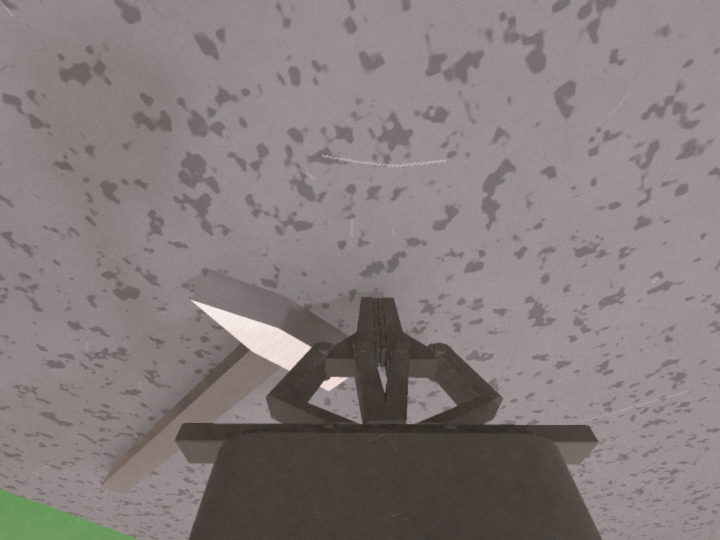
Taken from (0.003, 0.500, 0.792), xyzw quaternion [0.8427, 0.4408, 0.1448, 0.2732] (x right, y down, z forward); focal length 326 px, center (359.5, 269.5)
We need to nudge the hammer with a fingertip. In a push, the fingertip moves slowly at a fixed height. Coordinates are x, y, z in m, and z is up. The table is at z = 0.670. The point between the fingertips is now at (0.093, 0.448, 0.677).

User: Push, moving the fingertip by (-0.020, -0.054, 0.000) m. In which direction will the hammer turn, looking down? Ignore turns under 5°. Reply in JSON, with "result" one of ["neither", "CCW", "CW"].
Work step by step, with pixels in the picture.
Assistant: The push goes from (376, 306) to (264, 328).
In the picture, it goes mostly left.
The center of mass is at (270, 353). Projected to the push's height, it's at (271, 348).
The push's line passes above the center of mass.
Pushing left, above the center of mass, turns it counterclockwise.
Answer: {"result": "CCW"}
